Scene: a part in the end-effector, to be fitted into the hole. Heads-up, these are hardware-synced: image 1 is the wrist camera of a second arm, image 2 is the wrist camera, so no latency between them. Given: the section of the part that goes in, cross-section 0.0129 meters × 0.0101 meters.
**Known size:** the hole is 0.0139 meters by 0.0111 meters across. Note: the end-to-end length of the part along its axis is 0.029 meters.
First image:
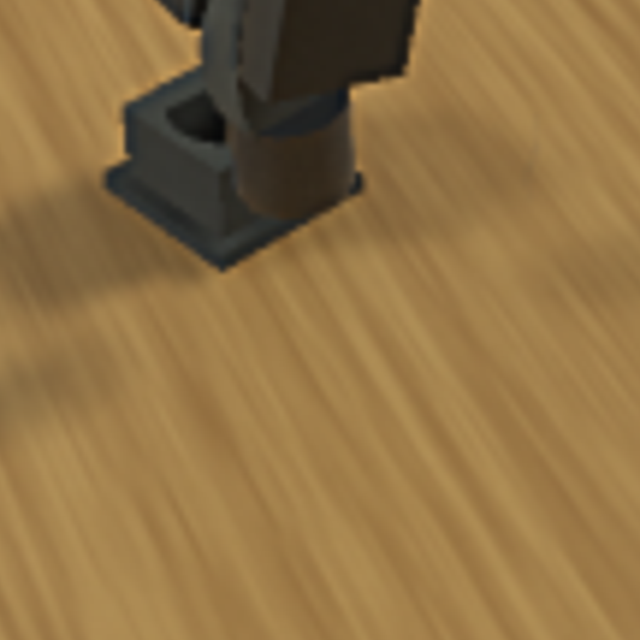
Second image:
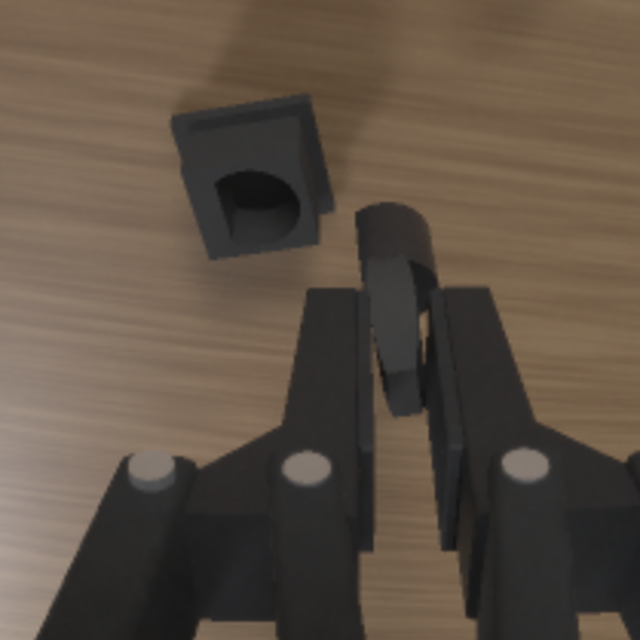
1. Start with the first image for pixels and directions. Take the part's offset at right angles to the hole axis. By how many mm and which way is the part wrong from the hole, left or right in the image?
6.8 mm right

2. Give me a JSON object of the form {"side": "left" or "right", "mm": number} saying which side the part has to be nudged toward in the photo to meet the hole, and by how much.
{"side": "left", "mm": 6.8}

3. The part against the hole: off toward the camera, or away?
toward the camera

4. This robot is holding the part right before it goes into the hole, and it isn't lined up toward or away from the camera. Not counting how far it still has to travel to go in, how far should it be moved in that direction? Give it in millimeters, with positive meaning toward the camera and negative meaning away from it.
-17.7 mm
